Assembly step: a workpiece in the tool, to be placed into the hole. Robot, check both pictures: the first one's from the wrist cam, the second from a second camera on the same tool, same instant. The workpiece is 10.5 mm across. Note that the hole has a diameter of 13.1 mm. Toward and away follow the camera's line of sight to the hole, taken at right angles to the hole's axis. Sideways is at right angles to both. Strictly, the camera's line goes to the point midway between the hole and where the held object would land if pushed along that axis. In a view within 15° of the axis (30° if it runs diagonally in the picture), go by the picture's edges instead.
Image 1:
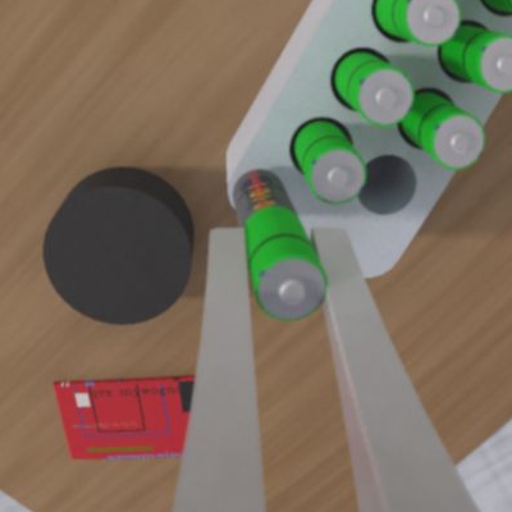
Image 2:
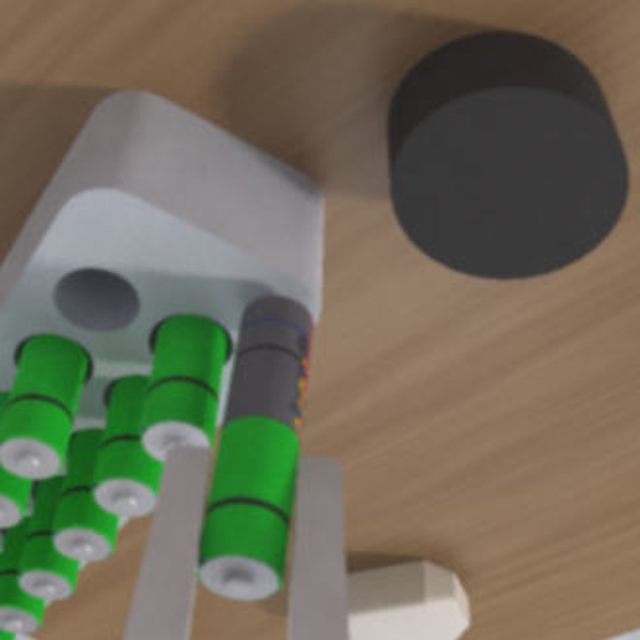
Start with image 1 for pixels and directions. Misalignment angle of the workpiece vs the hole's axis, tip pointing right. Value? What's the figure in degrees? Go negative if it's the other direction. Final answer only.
-3
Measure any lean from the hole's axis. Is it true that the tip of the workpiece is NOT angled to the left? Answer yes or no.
no
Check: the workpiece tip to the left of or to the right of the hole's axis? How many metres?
0.024 m left
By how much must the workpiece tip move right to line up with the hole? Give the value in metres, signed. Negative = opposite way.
+0.024
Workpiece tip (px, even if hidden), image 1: (258, 193)
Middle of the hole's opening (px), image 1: (386, 185)
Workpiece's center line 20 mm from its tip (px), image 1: (270, 229)
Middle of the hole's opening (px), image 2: (96, 301)
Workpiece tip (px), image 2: (277, 320)
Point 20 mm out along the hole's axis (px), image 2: (72, 401)
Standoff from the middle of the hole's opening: 0.002 m
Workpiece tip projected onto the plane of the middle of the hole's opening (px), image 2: (278, 310)
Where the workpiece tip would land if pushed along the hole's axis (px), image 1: (257, 190)
